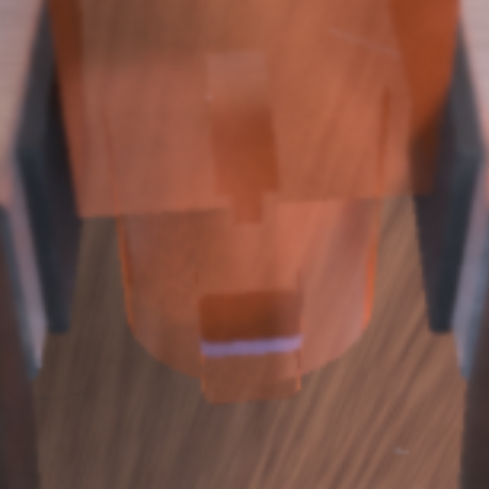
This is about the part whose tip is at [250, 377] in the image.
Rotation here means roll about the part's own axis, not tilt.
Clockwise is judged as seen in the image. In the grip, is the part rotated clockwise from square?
no
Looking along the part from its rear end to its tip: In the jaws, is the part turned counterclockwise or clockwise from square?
counterclockwise
